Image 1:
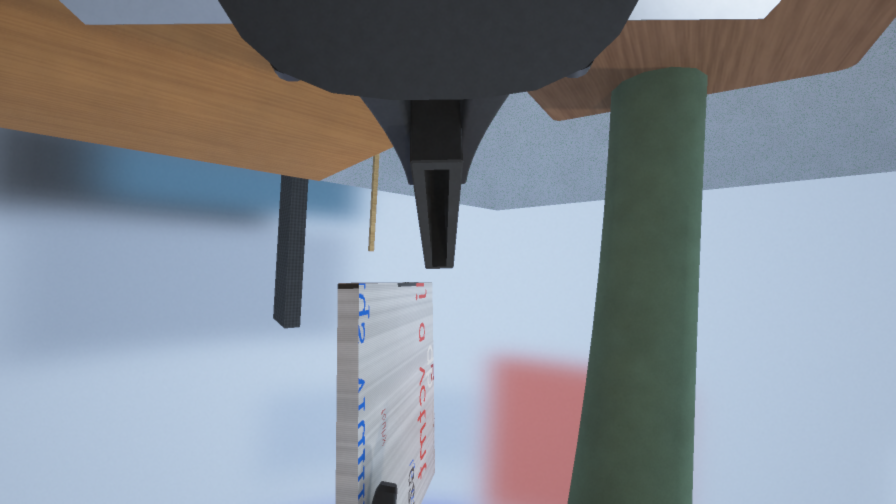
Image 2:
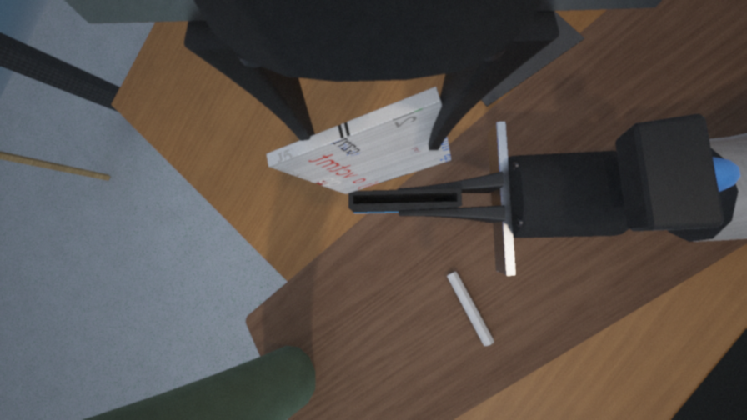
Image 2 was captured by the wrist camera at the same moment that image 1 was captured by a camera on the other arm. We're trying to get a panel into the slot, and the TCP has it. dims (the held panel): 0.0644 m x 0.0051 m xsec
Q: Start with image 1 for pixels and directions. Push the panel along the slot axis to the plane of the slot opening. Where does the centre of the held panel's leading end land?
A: [399, 241]

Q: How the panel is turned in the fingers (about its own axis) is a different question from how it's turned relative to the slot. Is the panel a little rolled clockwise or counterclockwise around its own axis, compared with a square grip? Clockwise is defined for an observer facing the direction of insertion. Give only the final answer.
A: counterclockwise

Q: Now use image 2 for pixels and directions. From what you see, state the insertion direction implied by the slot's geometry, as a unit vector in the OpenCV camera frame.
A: [0.02, 0.09, 1.00]

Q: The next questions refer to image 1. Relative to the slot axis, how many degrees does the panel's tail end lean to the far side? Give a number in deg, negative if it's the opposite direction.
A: 16.6

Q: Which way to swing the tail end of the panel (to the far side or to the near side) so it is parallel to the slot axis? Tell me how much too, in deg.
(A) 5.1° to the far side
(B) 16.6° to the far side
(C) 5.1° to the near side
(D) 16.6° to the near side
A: D

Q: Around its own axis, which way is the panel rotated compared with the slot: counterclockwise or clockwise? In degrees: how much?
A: 13.1° counterclockwise

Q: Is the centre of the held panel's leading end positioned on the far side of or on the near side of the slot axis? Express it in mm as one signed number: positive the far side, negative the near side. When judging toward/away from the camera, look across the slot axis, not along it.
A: 7.6

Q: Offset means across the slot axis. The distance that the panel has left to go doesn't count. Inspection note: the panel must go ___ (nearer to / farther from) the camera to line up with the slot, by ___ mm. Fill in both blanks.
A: Nearer to, 7.6 mm

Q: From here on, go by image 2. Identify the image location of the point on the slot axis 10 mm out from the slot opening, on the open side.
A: [406, 196]

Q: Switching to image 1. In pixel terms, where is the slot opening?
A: [438, 231]

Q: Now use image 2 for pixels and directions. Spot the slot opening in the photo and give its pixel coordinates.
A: [405, 198]

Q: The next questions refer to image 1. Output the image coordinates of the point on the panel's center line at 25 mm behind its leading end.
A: [399, 364]

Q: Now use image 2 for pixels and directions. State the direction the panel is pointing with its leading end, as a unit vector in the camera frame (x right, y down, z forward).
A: [0.30, 0.09, 0.95]

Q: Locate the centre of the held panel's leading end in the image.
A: [394, 173]

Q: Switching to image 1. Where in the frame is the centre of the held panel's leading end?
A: [398, 282]

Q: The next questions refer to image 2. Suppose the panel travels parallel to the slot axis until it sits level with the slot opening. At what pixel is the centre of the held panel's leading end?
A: [393, 178]

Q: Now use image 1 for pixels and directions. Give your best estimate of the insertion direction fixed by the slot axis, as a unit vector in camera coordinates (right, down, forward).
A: [-0.03, -0.93, 0.37]

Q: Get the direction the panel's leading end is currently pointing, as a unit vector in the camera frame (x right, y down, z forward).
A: [-0.02, -1.00, 0.09]

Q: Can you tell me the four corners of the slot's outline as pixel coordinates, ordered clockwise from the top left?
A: [424, 169], [449, 169], [446, 266], [432, 266]

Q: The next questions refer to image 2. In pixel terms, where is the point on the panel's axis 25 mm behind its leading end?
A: [383, 163]
